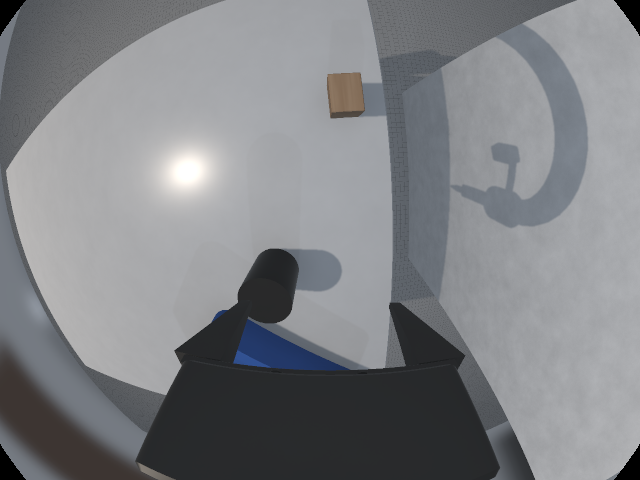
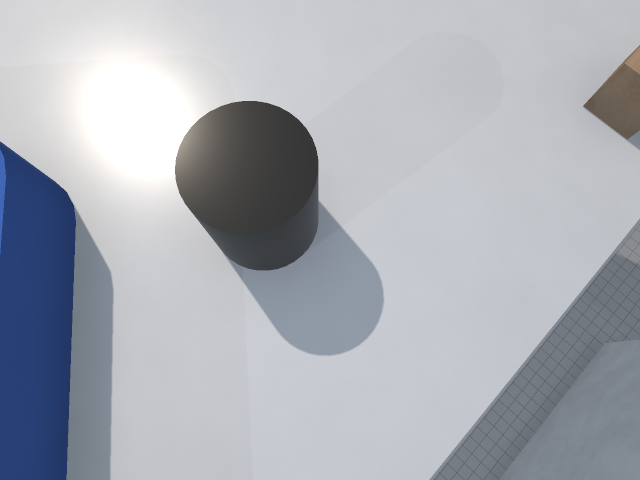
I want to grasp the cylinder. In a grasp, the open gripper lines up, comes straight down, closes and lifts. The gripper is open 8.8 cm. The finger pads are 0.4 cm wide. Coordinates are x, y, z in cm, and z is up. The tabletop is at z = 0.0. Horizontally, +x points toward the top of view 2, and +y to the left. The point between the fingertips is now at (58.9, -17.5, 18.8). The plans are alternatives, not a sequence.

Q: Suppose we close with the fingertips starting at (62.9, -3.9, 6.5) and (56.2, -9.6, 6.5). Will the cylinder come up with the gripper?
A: Yes.

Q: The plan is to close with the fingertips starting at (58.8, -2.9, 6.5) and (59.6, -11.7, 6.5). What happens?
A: It's held firmly, and lifts cleanly.

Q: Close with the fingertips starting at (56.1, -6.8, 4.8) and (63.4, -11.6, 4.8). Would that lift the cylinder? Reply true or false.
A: false

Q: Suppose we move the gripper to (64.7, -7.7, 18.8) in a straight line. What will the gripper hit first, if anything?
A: Nothing

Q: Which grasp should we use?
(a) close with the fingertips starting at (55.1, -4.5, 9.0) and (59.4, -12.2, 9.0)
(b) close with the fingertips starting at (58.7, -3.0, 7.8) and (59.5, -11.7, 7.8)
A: (b)

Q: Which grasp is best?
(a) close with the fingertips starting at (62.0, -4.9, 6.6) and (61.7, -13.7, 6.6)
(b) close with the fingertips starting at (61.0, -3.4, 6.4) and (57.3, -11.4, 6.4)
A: (b)

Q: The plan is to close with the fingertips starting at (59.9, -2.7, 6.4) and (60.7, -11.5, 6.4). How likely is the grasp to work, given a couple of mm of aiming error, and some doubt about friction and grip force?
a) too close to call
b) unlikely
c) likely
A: c
